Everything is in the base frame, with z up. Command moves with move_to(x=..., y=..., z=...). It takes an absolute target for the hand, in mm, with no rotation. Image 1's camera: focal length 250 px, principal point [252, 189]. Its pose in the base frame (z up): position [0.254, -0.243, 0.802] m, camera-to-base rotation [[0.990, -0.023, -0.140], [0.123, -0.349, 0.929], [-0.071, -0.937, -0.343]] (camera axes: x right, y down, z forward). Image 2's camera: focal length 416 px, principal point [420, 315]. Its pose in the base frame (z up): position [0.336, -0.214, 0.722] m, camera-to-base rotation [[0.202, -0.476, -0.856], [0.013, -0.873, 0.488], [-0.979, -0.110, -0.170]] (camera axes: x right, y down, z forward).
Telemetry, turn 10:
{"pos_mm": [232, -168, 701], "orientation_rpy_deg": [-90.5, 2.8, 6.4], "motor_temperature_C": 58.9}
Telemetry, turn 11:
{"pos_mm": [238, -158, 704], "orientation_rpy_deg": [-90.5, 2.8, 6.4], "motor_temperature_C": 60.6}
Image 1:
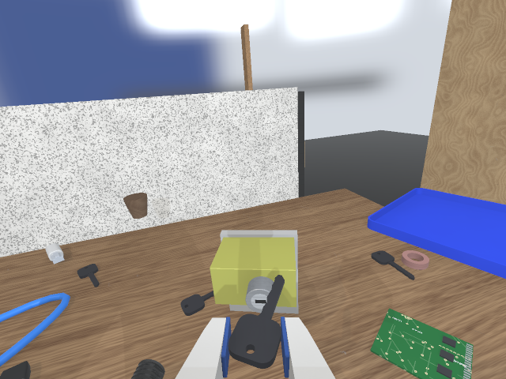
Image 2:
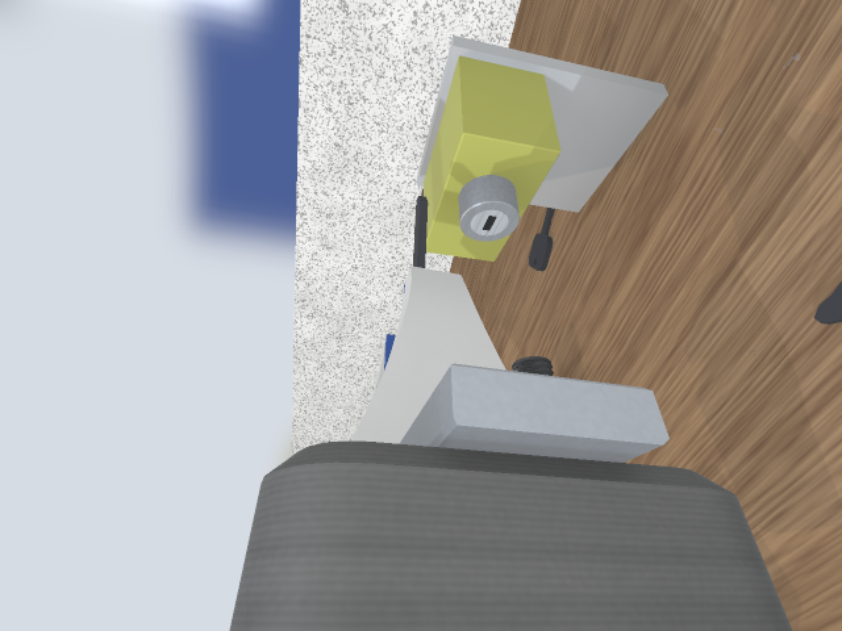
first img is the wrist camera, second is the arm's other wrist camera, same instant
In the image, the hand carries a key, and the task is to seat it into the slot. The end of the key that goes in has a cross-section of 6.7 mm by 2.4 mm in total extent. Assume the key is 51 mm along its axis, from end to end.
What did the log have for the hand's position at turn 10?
[232, -168, 701]
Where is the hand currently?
[238, -158, 704]
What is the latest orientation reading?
[-90.5, 2.8, 6.4]
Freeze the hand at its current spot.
move_to(x=238, y=-158, z=704)
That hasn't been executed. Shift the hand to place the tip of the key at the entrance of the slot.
move_to(x=225, y=-151, z=678)
